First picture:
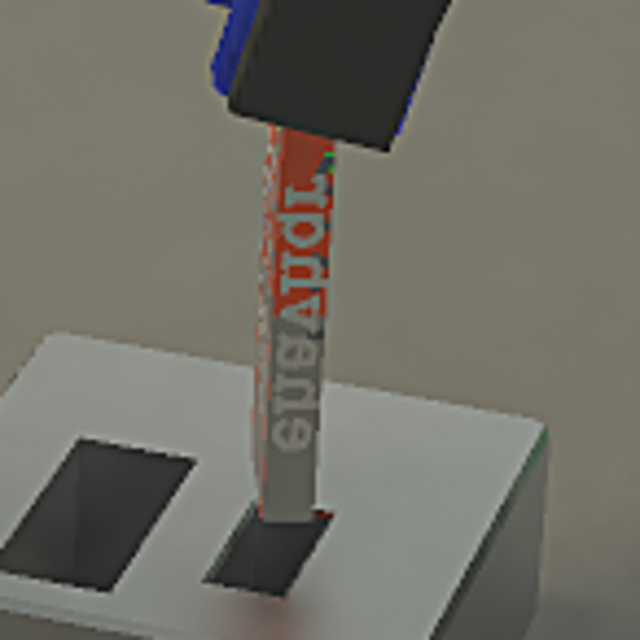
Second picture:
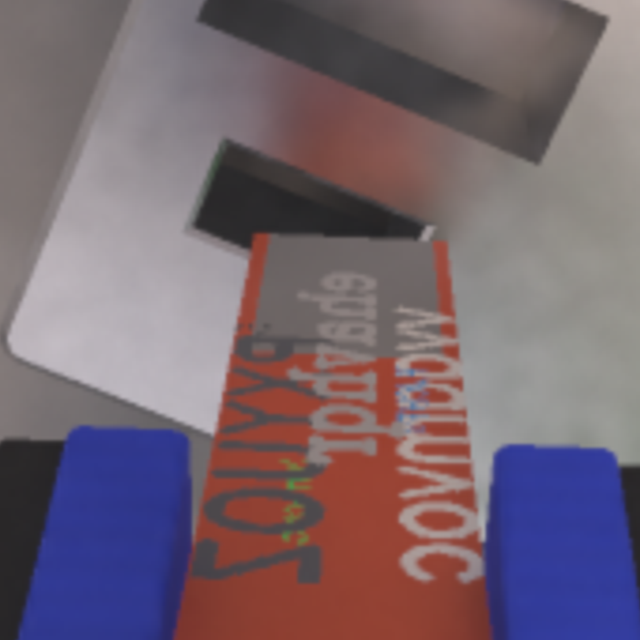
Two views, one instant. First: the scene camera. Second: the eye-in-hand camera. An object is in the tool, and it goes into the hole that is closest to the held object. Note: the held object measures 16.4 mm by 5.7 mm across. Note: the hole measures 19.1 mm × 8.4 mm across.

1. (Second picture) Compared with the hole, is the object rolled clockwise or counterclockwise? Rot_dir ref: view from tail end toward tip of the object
counterclockwise

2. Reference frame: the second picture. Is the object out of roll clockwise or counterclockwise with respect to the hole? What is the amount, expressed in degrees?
21.1° counterclockwise

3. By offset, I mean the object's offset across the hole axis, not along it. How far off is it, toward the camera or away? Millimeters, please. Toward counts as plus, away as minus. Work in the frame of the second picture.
-1.2 mm

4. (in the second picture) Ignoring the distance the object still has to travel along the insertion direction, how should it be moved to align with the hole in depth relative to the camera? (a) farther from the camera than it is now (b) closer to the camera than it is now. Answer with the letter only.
b
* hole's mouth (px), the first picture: (269, 547)
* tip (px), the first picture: (281, 487)
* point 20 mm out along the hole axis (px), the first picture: (278, 391)
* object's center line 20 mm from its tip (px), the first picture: (290, 330)
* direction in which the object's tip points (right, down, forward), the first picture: [-0.05, 0.89, 0.45]
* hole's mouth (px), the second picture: (308, 229)
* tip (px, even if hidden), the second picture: (349, 266)
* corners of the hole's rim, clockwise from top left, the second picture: (227, 145), (426, 228), (387, 310), (191, 229)
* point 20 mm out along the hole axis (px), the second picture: (299, 312)
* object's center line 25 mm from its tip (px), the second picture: (344, 385)
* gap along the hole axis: 5.6 mm
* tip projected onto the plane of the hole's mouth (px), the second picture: (350, 245)
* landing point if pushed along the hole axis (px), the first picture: (279, 530)
